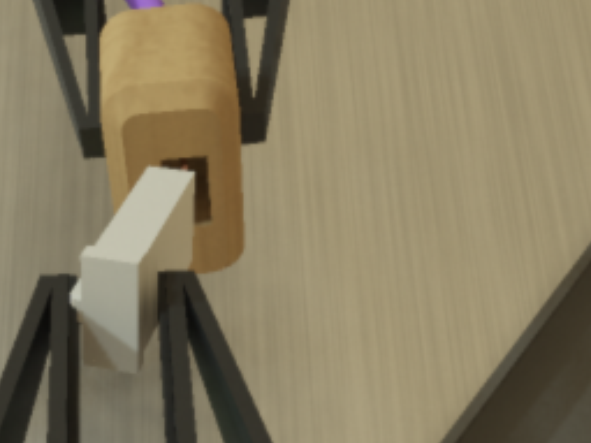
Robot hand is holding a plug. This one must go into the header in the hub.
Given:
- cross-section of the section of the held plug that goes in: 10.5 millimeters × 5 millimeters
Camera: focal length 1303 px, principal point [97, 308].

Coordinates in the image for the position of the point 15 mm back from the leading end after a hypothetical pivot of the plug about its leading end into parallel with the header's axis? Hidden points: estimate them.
[178, 317]
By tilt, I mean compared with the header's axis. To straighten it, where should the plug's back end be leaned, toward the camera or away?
It should be leaned away from the camera.
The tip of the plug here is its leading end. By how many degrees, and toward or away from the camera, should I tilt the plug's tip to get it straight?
18 degrees, toward the camera.
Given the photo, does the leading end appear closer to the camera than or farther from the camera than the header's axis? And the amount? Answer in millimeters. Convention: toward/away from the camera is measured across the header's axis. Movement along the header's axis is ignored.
7.2 mm closer
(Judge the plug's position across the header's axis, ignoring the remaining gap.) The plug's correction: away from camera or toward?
Away from the camera.
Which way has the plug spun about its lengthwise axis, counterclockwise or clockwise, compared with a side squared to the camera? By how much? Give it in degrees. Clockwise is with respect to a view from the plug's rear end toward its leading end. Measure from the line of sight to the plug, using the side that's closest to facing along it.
26° counterclockwise
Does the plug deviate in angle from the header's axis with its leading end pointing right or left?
Right
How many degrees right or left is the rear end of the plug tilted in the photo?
17° left.
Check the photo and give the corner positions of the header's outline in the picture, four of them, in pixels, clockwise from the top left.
[159, 159], [207, 155], [212, 225], [166, 228]
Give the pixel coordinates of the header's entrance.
[186, 193]
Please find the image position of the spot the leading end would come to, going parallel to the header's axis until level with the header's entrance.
[167, 147]
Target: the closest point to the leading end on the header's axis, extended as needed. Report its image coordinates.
[191, 259]
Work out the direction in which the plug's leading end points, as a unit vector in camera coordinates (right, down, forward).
[0.31, -0.50, 0.81]
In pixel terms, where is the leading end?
[171, 212]
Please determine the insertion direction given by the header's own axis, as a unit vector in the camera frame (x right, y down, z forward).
[-0.01, -0.74, 0.67]
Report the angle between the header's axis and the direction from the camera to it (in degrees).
43
